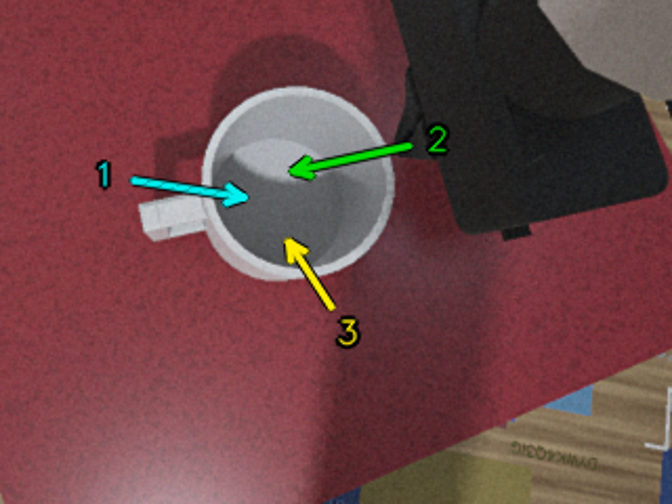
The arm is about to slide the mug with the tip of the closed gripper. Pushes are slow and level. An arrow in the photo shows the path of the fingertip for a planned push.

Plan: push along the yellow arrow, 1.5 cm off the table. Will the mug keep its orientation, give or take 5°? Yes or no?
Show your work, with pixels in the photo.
The push goes from [331, 307] to [288, 241].
In the photo, it goes mostly up.
The center of mass is at [271, 199]. Projected to the push's height, it's at [266, 205].
The push's line passes through the center of mass.
Pushing up, through the center of mass, slides it with almost no turn.
Answer: Yes
